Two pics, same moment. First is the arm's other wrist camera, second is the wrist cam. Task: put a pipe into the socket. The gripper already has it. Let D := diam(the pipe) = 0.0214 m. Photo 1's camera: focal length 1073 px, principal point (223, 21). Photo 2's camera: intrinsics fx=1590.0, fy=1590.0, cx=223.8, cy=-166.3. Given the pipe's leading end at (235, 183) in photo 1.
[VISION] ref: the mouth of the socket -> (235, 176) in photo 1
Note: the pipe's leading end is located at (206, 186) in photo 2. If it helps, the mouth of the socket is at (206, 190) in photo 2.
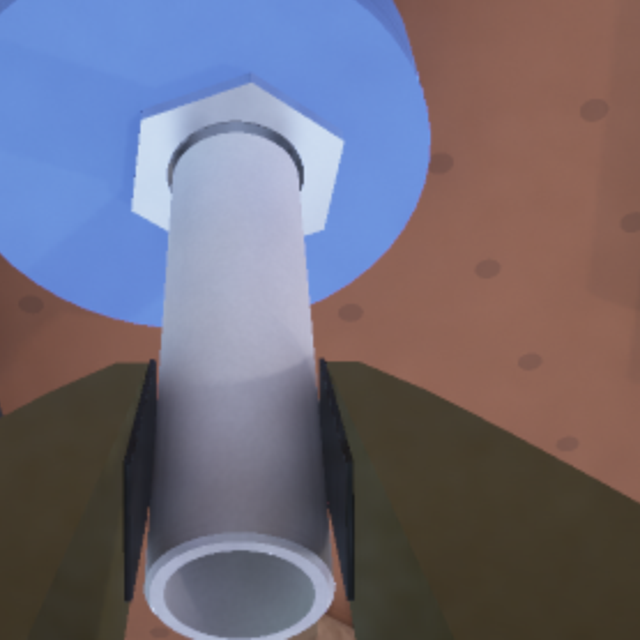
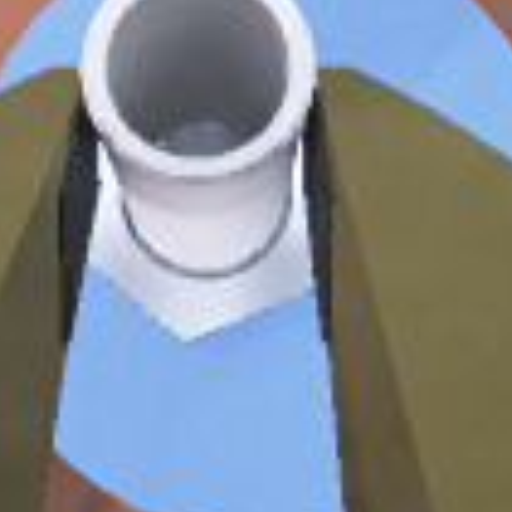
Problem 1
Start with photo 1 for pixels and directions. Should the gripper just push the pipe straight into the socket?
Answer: Yes. It's lined up and straight, so slide it straight in.
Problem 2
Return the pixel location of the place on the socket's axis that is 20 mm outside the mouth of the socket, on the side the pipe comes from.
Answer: (236, 259)
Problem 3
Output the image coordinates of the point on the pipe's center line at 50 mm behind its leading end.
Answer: (237, 432)
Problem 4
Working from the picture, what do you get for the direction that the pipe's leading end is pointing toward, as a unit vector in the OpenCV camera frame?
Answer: [0.00, -0.52, 0.86]
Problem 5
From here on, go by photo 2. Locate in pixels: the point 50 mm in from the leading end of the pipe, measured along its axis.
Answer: (201, 112)
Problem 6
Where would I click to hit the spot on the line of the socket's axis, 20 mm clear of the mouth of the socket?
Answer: (204, 165)
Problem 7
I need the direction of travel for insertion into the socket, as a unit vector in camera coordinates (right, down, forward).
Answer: [0.00, 0.36, 0.93]
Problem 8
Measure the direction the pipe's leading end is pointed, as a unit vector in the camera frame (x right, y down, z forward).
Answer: [0.00, 0.36, 0.93]
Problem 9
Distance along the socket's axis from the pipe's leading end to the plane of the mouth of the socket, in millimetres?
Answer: 1.4 mm
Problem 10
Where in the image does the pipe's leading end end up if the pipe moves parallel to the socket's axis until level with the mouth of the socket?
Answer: (206, 188)
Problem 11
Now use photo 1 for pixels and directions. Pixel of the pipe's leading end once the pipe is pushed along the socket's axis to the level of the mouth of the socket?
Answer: (235, 178)
